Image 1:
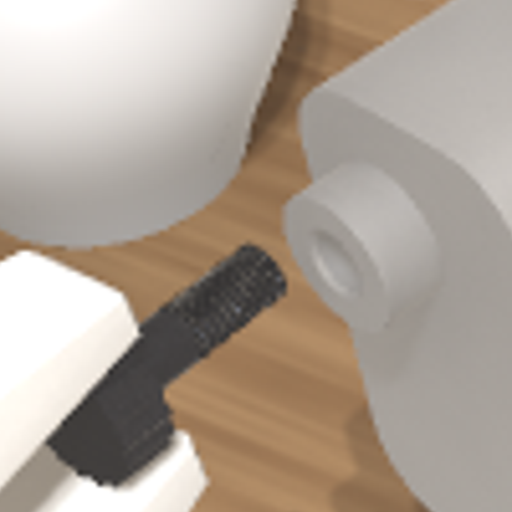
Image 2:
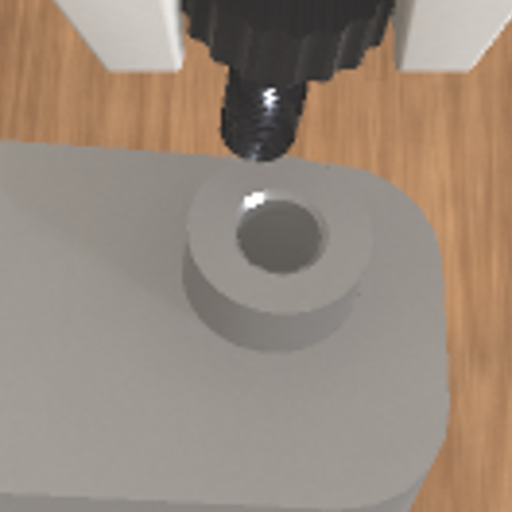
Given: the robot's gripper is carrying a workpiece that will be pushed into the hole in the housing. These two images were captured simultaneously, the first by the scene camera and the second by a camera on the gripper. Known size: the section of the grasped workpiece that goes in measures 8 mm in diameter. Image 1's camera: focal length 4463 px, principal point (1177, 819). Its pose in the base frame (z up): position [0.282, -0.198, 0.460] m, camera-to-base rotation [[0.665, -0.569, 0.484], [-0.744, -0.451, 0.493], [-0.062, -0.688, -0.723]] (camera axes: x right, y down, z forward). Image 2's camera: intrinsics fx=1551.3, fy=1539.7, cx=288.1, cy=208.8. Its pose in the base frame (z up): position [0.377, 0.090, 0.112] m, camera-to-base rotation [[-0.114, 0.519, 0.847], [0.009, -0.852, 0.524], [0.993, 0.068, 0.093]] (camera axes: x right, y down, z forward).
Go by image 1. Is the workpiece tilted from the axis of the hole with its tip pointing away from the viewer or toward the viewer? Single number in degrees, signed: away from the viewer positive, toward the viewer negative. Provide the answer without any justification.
4

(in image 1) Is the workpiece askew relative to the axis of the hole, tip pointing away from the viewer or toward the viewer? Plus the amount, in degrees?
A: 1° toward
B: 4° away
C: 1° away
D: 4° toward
B

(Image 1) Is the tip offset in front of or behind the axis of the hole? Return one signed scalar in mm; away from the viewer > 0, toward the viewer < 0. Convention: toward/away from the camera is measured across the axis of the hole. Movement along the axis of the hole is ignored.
8.9

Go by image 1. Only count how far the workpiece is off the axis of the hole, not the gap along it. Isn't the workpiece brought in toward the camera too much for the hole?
No

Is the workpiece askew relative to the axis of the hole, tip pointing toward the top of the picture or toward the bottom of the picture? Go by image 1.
Up

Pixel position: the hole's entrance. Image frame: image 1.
(335, 264)

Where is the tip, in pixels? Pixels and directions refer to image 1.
(264, 269)

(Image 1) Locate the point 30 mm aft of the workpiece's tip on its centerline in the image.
(84, 408)

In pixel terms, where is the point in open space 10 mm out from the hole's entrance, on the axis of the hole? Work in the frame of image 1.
(272, 307)

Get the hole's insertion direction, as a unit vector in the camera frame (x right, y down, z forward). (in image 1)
[0.67, -0.57, 0.48]

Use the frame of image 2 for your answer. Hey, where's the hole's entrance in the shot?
(279, 231)

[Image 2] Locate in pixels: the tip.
(258, 130)

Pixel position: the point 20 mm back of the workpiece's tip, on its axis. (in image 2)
(278, 23)

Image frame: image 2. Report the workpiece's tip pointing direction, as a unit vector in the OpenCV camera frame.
[-0.11, 0.44, 0.89]

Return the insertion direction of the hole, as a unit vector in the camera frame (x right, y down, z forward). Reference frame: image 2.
[-0.11, 0.52, 0.85]

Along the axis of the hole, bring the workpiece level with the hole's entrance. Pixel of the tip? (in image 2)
(254, 152)

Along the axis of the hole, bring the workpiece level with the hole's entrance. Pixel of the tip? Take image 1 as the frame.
(289, 252)
